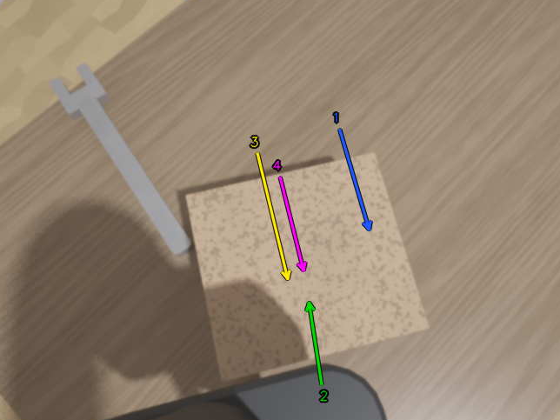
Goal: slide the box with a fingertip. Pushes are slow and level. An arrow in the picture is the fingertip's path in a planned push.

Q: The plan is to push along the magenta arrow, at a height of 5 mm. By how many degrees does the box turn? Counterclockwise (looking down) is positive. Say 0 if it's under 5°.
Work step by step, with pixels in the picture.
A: The push goes from (280, 177) to (303, 270).
In the picture, it goes mostly down.
The center of mass is at (303, 270). Projected to the push's height, it's at (303, 277).
The push's line passes through the center of mass.
Pushing down, through the center of mass, slides it with almost no turn.
Answer: 0
